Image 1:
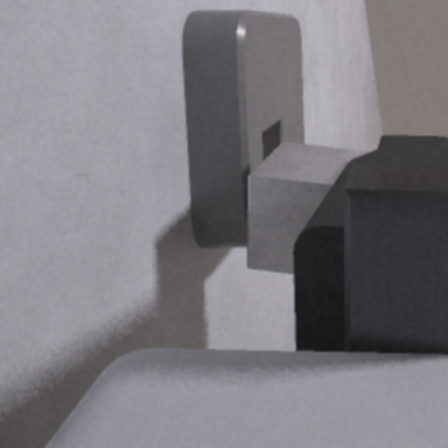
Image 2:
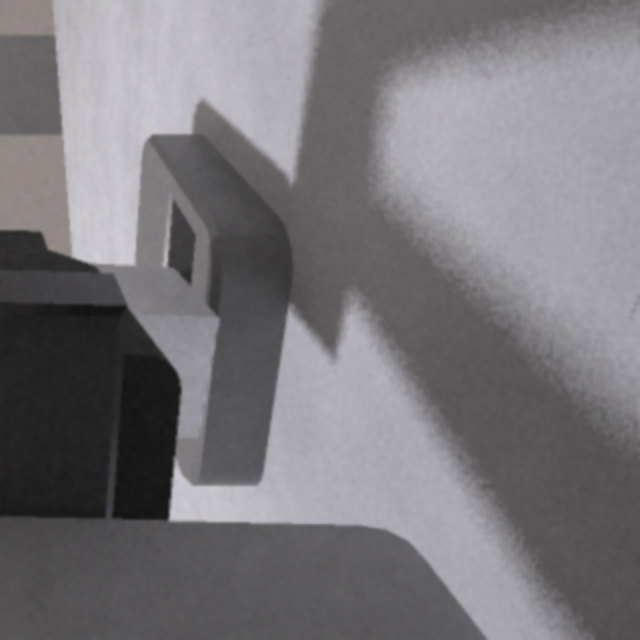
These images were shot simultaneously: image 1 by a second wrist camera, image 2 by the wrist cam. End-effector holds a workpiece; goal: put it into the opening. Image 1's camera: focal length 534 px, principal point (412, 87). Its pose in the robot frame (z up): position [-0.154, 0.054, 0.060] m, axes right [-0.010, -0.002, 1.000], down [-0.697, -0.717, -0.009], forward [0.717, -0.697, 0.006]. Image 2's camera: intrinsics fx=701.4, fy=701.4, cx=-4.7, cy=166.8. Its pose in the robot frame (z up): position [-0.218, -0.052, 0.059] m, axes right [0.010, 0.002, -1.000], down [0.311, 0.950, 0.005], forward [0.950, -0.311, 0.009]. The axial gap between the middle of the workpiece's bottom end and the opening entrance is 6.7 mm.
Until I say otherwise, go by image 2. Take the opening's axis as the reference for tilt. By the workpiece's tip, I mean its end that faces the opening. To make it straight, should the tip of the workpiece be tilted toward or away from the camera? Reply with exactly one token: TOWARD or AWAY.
TOWARD

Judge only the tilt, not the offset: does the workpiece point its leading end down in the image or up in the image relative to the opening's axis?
Down

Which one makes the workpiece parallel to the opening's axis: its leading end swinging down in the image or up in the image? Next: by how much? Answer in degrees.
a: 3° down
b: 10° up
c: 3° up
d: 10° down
c

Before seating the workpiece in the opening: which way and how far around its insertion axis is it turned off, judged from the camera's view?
counterclockwise 7°

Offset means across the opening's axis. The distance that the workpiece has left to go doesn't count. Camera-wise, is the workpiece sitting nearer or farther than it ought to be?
nearer

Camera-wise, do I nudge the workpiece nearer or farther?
farther
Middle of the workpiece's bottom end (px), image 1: (264, 200)
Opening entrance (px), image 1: (274, 164)
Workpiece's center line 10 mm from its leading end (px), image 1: (303, 205)
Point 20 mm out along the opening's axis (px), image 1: (336, 163)
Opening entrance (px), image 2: (177, 260)
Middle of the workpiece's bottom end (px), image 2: (187, 347)
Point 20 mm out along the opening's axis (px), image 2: (95, 261)
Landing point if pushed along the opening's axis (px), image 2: (221, 347)
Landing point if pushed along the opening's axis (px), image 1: (238, 201)
